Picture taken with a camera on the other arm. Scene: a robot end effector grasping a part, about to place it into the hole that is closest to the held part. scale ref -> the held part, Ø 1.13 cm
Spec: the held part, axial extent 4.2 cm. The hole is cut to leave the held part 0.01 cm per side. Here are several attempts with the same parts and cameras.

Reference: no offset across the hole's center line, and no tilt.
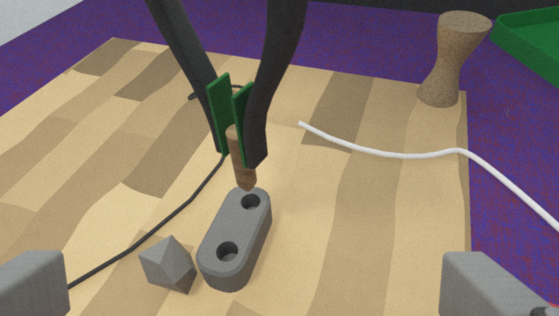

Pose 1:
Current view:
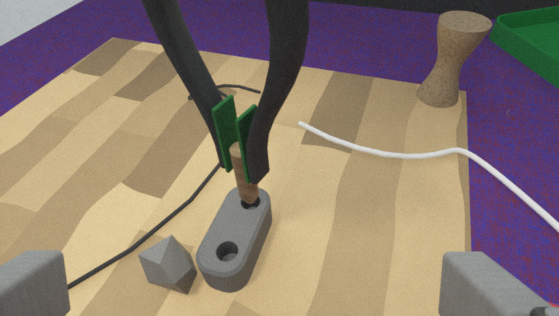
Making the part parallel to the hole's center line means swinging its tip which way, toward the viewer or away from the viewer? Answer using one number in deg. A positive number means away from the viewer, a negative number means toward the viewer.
0
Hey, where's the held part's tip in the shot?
(250, 200)
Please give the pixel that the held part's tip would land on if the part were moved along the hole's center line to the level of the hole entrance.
(250, 201)

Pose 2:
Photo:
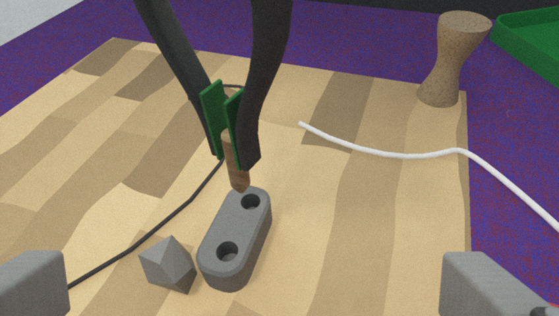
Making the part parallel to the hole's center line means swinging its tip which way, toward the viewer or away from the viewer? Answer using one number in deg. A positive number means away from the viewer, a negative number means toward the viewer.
1
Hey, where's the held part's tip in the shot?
(241, 190)
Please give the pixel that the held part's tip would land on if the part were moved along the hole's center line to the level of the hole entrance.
(243, 198)

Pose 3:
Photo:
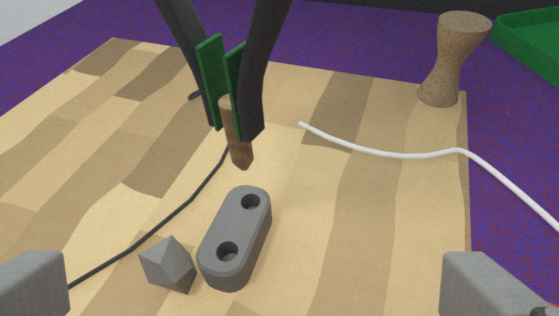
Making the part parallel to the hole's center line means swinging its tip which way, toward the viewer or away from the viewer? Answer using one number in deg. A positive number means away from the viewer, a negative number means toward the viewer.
0
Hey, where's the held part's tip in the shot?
(244, 167)
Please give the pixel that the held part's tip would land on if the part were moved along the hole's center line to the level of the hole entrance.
(250, 201)

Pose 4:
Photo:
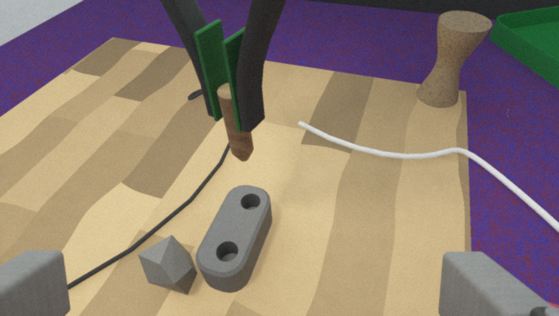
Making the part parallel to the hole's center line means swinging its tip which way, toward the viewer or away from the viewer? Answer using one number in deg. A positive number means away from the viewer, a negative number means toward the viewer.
-1
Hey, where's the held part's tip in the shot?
(244, 158)
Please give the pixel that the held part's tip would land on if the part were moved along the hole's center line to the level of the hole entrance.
(251, 198)

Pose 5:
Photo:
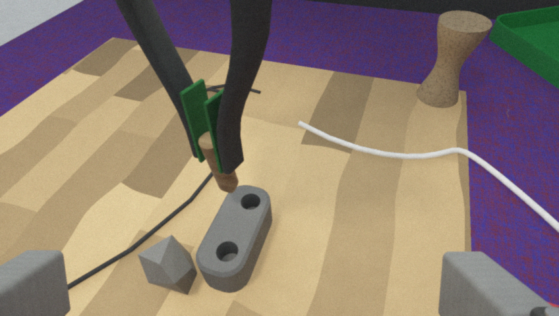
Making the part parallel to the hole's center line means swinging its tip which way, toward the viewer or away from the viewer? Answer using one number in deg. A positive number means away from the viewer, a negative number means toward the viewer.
-3
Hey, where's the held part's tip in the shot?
(231, 189)
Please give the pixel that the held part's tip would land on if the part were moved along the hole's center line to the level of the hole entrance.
(233, 199)

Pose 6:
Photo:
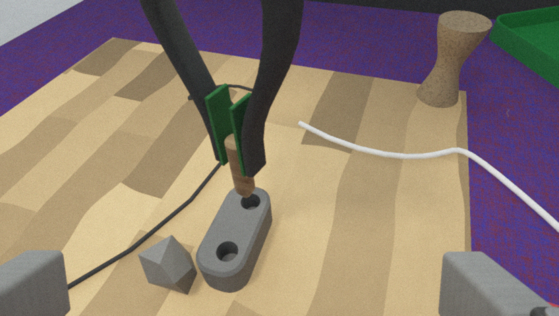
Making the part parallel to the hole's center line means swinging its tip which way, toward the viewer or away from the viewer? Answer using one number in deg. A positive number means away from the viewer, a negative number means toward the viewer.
-1
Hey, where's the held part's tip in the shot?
(246, 194)
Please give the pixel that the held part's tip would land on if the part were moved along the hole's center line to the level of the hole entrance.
(247, 201)

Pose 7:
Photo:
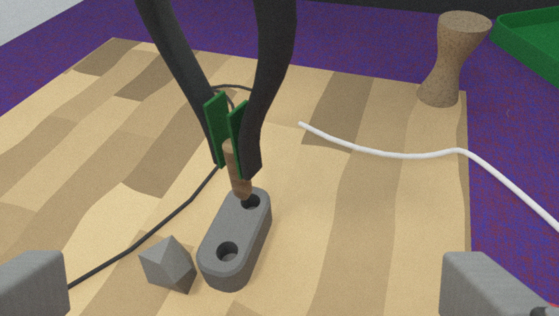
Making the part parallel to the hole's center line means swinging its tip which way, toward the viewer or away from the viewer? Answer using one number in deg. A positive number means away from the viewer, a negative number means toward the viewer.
0
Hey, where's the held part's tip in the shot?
(244, 197)
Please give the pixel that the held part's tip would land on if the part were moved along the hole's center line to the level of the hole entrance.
(244, 199)
